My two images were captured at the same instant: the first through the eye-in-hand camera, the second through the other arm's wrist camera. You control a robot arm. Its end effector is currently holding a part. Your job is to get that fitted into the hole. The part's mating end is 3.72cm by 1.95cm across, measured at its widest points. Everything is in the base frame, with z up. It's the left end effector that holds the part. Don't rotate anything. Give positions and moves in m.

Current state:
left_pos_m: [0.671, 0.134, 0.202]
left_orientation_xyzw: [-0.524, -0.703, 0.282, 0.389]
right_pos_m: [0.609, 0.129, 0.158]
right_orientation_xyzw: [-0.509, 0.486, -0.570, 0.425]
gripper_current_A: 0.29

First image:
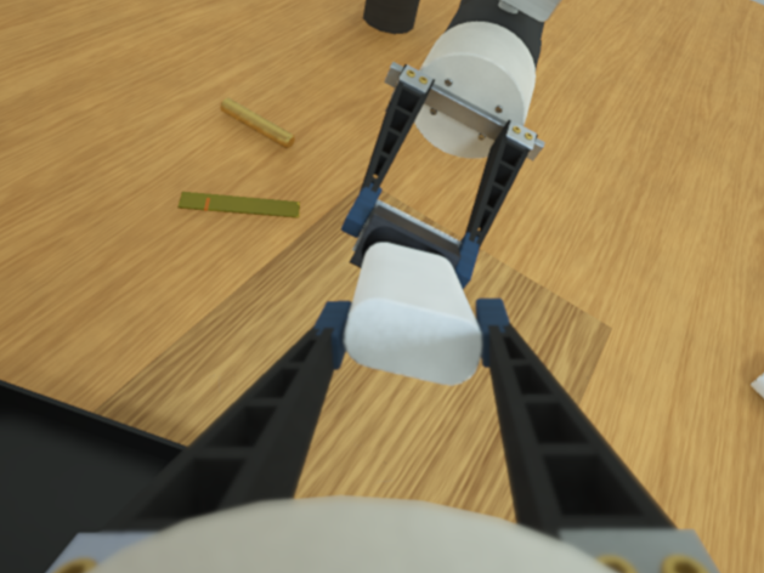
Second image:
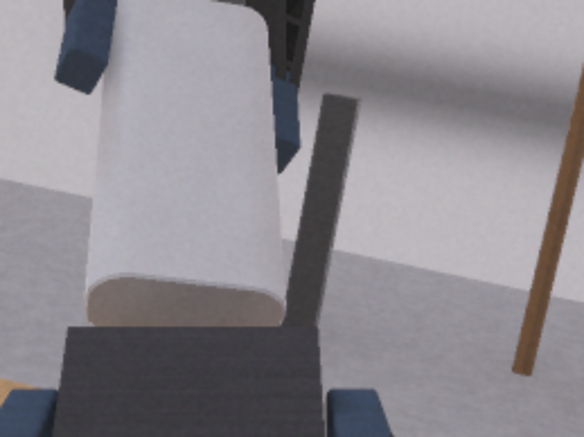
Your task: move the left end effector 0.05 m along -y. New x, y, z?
[0.671, 0.084, 0.202]

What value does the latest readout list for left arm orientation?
[-0.524, -0.703, 0.282, 0.389]
